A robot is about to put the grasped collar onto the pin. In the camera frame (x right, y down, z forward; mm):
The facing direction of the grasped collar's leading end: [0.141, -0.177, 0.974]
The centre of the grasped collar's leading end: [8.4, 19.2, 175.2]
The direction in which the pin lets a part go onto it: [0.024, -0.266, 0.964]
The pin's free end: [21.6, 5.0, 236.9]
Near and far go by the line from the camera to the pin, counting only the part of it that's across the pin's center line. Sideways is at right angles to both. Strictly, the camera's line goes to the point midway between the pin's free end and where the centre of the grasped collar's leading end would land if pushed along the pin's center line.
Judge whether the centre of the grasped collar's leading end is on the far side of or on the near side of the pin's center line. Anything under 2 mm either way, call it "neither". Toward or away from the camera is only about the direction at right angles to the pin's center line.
near side
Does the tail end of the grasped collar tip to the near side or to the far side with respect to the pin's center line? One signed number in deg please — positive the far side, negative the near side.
-6
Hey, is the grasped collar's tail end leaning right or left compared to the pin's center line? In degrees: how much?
6° left
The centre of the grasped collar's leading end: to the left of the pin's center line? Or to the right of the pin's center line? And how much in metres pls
0.011 m left
